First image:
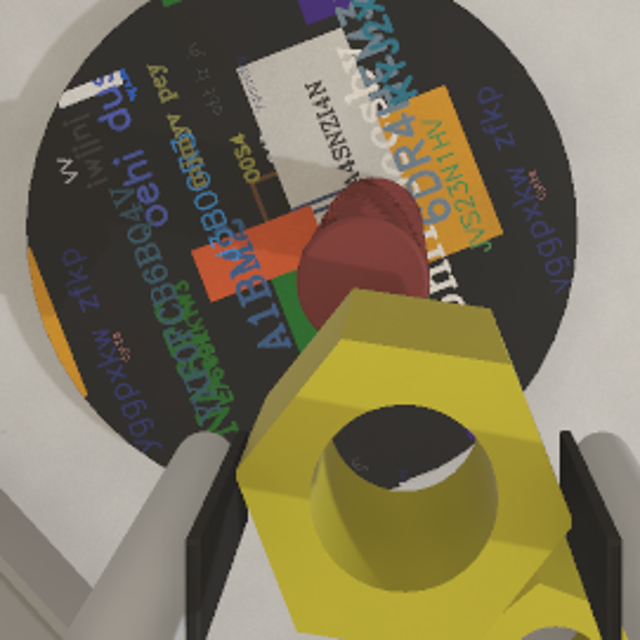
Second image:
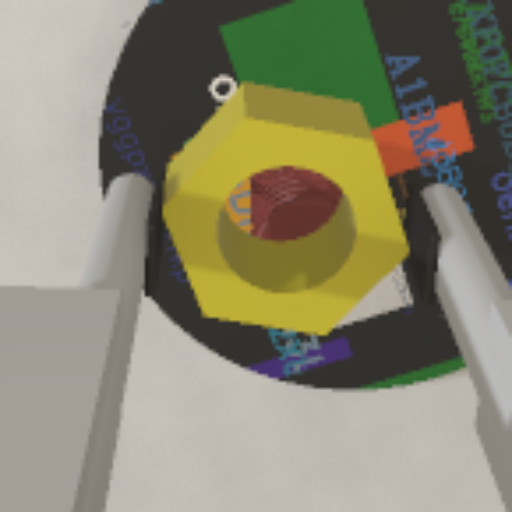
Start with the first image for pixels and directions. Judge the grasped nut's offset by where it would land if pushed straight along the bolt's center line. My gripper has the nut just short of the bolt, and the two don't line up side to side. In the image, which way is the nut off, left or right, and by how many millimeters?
Right, 8.9 mm
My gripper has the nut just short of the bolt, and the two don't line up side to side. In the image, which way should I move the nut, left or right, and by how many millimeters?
Left, 8.9 mm
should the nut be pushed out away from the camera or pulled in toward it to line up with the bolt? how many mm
pulled in toward the camera, 17.8 mm
